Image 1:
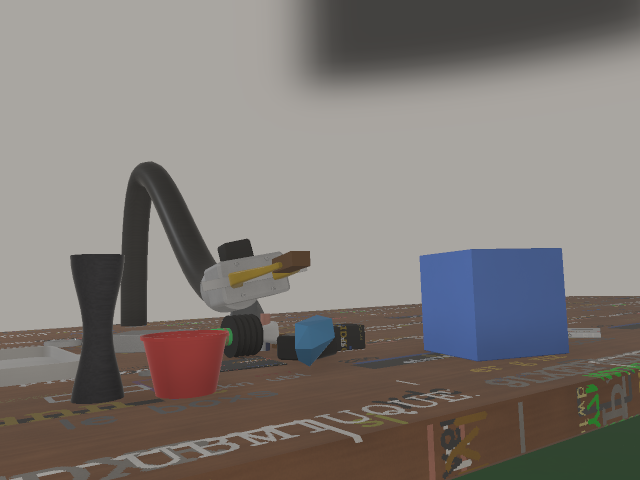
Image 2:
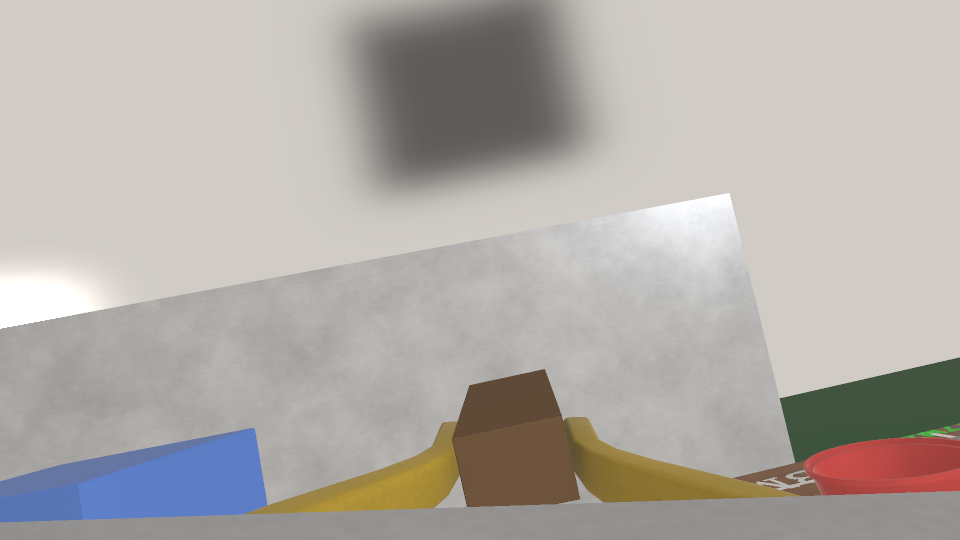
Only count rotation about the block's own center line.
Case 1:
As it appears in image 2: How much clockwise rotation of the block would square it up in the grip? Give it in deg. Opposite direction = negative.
+9.9
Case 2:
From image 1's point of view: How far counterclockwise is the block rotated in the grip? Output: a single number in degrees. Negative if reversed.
-9.9
